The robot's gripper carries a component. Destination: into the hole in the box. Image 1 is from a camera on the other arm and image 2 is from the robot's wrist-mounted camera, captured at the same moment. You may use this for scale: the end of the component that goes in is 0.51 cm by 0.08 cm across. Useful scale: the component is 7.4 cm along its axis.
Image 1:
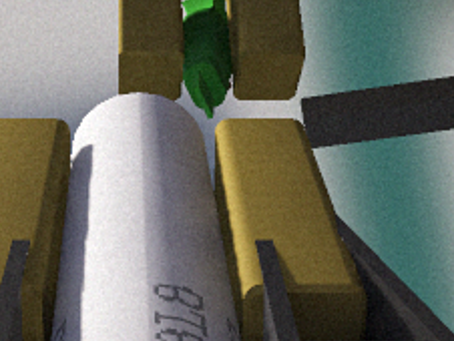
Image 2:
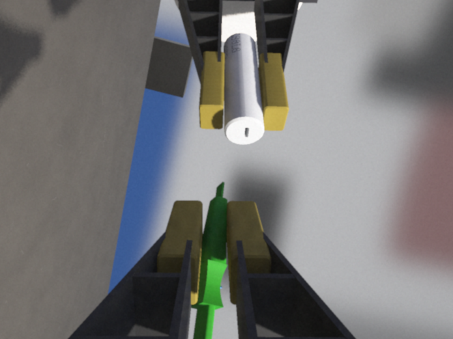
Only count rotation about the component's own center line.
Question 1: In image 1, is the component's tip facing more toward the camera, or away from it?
toward

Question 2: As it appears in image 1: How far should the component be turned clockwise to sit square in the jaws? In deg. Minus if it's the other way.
+26
